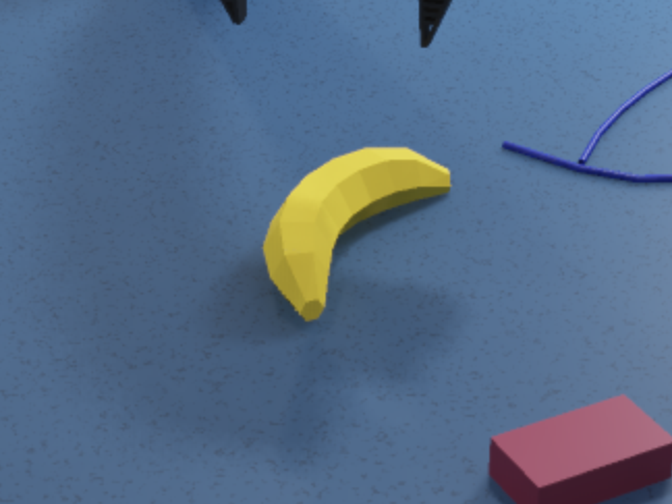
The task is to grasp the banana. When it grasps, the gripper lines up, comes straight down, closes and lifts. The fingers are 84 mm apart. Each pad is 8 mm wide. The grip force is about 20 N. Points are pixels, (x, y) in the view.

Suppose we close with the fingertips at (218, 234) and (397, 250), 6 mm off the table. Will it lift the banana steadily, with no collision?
Yes.
